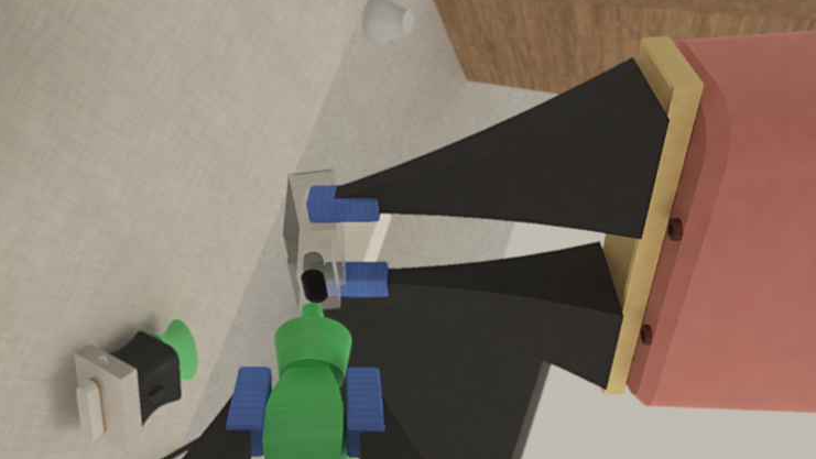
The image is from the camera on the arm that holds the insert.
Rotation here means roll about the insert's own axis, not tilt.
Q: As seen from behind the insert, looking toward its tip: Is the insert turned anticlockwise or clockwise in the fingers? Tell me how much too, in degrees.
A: anticlockwise, 8°

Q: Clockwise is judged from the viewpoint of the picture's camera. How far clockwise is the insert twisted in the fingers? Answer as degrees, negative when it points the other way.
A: -8

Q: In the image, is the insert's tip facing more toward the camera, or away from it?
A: away

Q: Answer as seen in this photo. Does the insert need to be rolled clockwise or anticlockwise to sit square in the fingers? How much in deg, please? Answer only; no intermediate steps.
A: clockwise, 8°
